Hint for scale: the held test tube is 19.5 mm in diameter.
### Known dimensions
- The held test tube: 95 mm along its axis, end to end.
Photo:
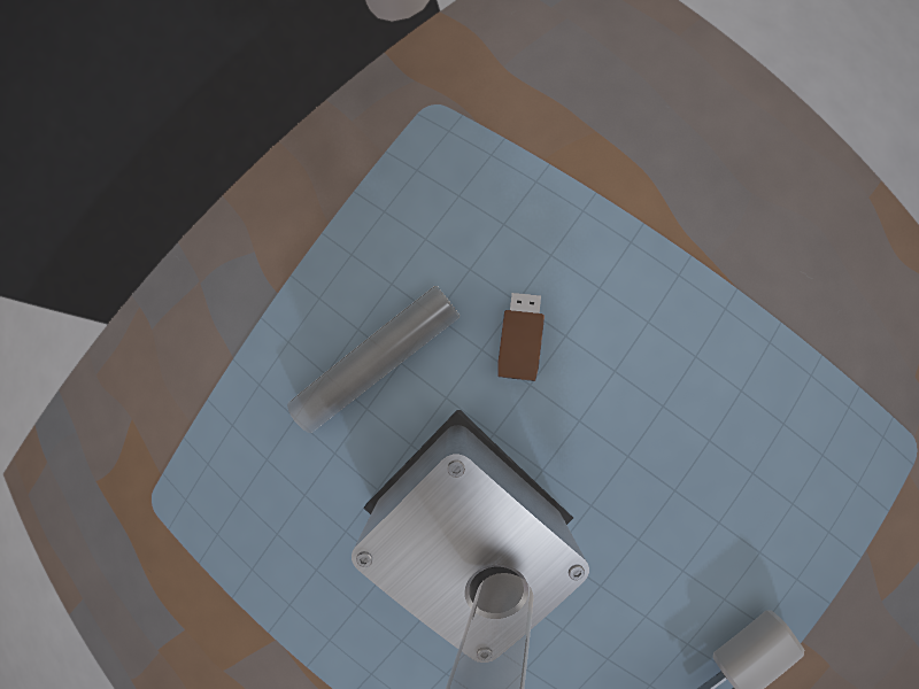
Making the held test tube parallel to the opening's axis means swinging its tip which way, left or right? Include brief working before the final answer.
Tip at (505, 596)
50 mm back along its center line: (486, 684)
If it were straight, that would be at (519, 683)
The difference has a component of 32.5 px left
At about 3.9 px/mm, that's 32.5 / 3.9 = 8.3 mm
Its rear end leans asin(8.3 / 50) = 10° that way, so its tip points right
So: left
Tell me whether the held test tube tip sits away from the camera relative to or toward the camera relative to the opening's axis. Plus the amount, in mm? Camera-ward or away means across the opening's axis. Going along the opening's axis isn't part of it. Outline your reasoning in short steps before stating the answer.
Tip at (505, 596), opening at (496, 592)
Gap along the axis ≈ 13.2 mm
Pushed straight in, it lands at (502, 579)
Its miss has a component of 12.0 px toward the camera
Scale that way ≈ 2.32 px/mm
Offset = 12.0 / 2.32 = 5.2 mm
So: 5.2 mm toward
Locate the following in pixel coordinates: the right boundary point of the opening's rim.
(524, 588)
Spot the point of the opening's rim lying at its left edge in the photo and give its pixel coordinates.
(469, 596)
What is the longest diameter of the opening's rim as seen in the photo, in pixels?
55
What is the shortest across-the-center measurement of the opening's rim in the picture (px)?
46
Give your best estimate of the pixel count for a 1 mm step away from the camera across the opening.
2.3
